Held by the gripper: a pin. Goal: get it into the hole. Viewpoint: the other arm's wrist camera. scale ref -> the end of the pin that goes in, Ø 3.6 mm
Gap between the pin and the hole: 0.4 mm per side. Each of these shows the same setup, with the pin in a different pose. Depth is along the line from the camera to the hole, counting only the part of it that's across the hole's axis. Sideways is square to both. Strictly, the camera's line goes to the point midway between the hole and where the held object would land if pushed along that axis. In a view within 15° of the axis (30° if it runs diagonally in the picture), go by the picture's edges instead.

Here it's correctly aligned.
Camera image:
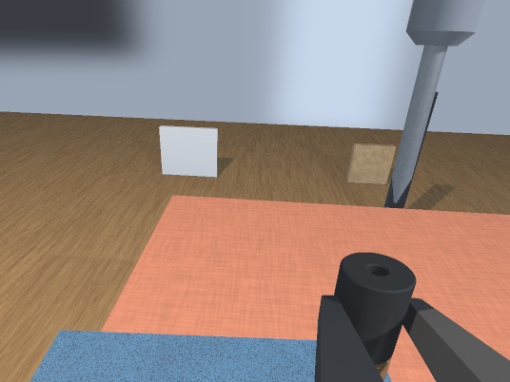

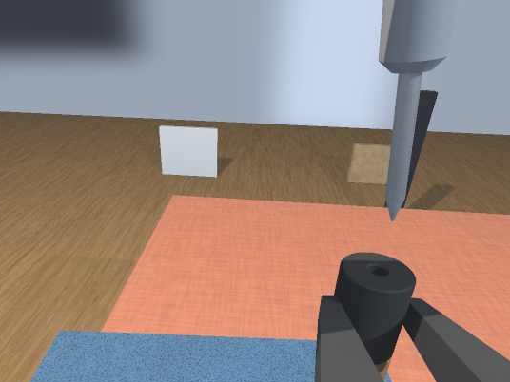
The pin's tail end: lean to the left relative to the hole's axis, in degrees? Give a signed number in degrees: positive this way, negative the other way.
6.2
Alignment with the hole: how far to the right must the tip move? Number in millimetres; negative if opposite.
-0.4
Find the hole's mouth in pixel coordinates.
(377, 269)
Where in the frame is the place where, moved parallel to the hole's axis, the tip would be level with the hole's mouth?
(378, 273)

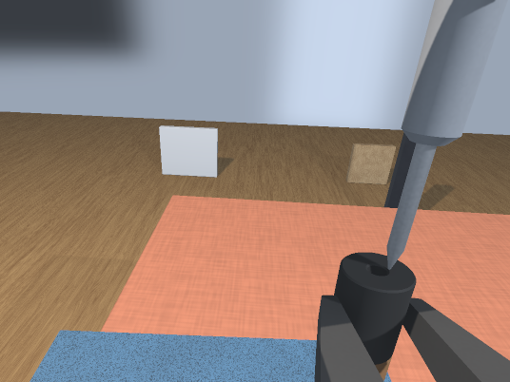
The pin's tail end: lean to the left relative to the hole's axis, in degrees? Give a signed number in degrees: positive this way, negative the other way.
-0.9
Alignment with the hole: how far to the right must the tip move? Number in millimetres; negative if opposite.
-2.3
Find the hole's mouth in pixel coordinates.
(377, 269)
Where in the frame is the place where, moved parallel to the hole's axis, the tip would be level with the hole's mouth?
(389, 269)

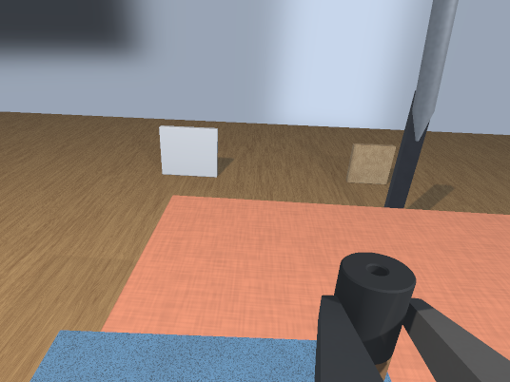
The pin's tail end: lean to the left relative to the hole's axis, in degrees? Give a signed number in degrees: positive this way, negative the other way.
3.3
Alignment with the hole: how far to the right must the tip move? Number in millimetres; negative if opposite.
-1.0
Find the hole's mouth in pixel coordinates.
(377, 269)
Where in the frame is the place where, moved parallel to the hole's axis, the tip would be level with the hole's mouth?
(381, 272)

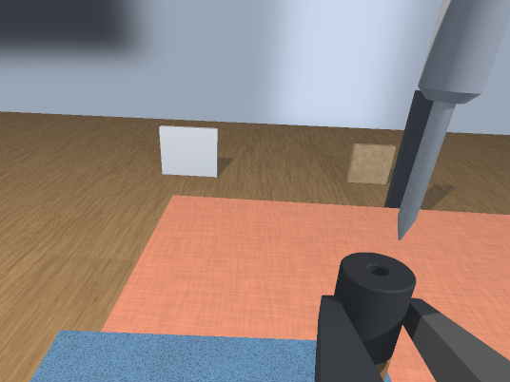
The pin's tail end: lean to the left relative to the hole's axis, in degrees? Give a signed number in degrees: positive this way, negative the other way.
-2.2
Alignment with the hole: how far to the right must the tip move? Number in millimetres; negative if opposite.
-2.7
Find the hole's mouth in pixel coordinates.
(377, 269)
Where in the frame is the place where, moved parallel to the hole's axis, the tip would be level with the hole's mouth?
(391, 269)

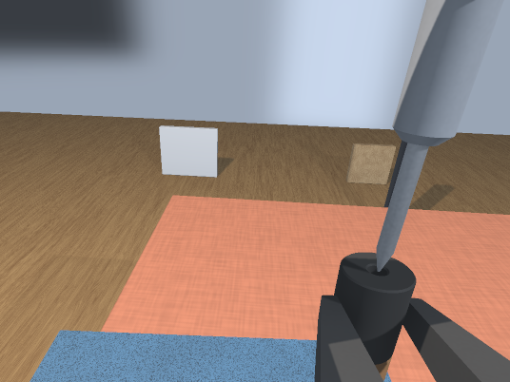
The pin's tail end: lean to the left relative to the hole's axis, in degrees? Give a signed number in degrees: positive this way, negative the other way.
-2.1
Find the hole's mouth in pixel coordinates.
(377, 269)
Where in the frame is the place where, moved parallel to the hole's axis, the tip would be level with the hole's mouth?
(377, 275)

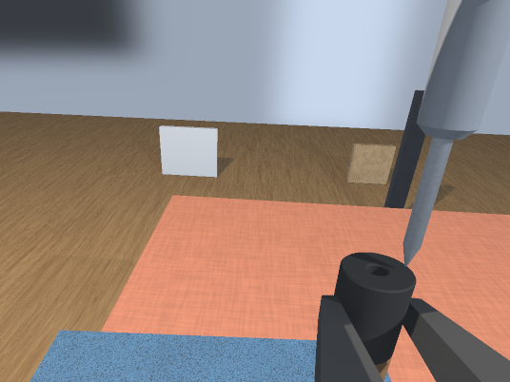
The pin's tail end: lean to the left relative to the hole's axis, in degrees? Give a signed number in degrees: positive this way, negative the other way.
0.4
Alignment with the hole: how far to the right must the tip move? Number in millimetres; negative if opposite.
-5.4
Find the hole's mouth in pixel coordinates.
(377, 269)
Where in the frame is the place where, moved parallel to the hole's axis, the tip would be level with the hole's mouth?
(404, 271)

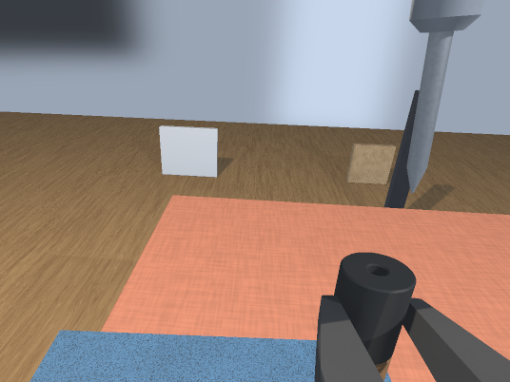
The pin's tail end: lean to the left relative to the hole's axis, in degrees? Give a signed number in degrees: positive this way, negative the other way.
4.6
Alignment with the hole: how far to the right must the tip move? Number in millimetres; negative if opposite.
-2.6
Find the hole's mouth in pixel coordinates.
(377, 269)
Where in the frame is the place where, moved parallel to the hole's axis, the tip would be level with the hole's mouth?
(390, 269)
